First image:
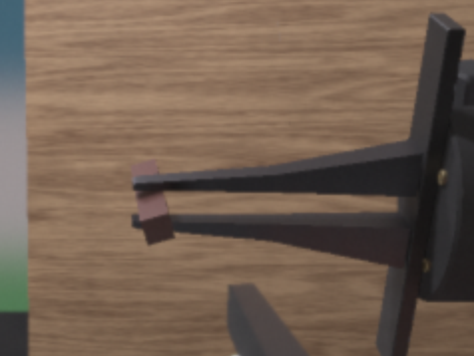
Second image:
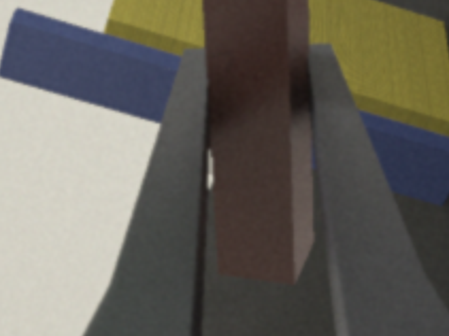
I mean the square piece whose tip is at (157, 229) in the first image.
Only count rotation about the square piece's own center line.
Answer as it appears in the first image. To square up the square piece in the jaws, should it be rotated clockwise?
yes

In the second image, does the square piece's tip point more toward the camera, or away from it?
away

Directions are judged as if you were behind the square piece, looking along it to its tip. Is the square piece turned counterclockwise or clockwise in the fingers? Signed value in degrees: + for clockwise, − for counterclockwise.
17

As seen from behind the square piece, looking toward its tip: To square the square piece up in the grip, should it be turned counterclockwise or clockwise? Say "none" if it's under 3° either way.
counterclockwise
